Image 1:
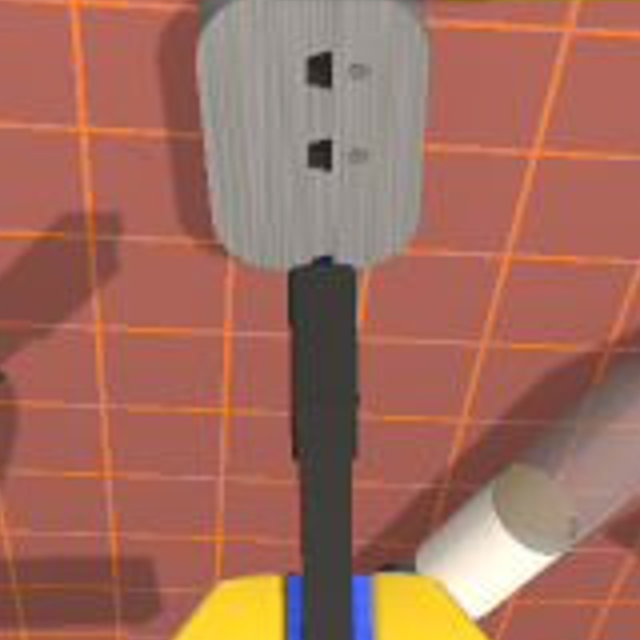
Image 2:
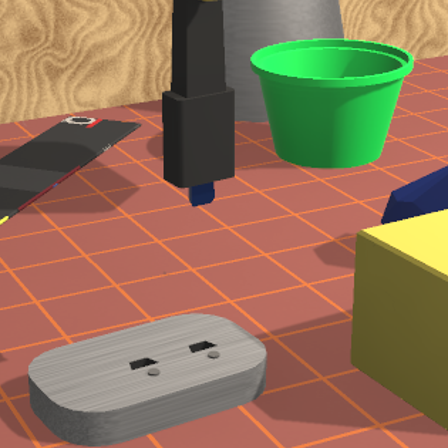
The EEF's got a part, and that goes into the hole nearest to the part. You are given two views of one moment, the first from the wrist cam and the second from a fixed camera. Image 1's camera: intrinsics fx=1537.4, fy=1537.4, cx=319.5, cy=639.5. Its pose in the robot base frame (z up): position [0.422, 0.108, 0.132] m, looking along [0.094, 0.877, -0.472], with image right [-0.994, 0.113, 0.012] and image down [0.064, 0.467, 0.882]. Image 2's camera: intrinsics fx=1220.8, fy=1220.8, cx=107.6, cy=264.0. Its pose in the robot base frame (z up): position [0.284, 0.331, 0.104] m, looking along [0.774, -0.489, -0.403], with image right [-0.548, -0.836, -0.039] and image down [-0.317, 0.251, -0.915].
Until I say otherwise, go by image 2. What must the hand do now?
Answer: It's lined up and straight, so slide it straight in.
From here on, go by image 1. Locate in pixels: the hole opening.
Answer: [318, 71]
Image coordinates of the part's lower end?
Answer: [322, 266]
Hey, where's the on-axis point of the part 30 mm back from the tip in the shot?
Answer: [326, 535]
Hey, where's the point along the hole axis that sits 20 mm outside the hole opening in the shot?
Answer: [321, 217]
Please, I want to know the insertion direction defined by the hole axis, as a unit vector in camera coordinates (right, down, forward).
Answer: [-0.01, -0.88, 0.47]
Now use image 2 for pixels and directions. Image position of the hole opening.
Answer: [200, 346]
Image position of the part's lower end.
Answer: [199, 203]
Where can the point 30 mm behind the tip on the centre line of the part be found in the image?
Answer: [197, 19]
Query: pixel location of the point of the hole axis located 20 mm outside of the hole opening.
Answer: [199, 238]
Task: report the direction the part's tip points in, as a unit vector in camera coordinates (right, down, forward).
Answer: [0.04, 0.91, 0.40]
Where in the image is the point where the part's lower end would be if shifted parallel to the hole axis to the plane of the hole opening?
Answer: [200, 346]
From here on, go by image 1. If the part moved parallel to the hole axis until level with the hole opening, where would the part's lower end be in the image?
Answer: [318, 71]
